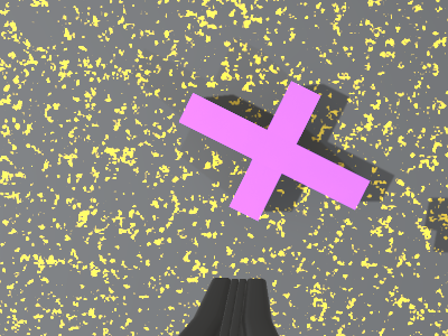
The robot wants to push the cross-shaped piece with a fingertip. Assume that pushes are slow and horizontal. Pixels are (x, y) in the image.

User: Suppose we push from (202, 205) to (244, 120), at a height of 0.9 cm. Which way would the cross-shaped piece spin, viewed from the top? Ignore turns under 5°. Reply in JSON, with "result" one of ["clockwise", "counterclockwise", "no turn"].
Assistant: {"result": "clockwise"}
